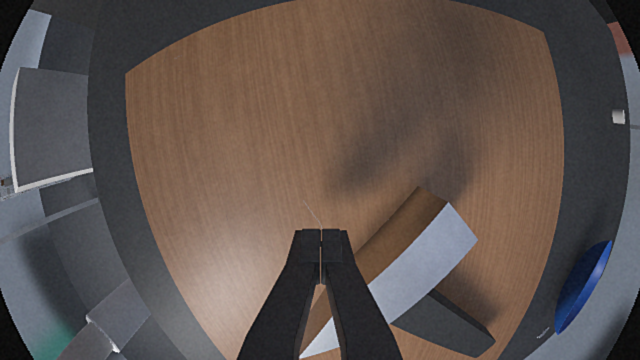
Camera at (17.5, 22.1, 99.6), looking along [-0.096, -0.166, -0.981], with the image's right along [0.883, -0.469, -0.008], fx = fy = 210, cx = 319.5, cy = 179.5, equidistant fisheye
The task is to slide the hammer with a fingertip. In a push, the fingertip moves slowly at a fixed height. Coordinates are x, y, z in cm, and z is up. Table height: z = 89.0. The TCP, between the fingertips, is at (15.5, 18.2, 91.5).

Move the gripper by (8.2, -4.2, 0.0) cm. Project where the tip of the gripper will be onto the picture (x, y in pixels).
(488, 226)

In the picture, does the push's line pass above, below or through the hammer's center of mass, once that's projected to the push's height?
Above it

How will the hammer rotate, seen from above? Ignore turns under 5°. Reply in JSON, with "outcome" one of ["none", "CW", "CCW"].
{"outcome": "CW"}
